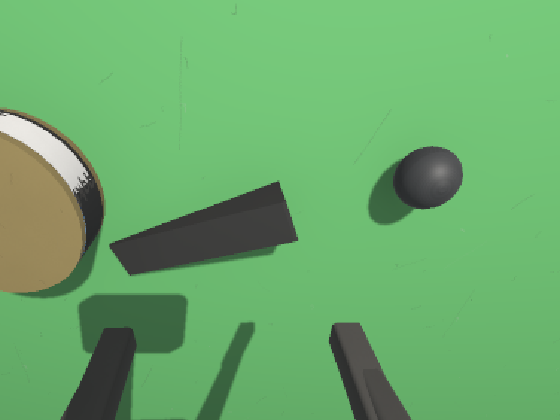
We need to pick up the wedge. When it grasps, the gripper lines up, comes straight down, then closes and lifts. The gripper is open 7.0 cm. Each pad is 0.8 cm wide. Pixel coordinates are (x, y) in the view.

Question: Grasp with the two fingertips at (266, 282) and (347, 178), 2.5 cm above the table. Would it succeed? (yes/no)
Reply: no
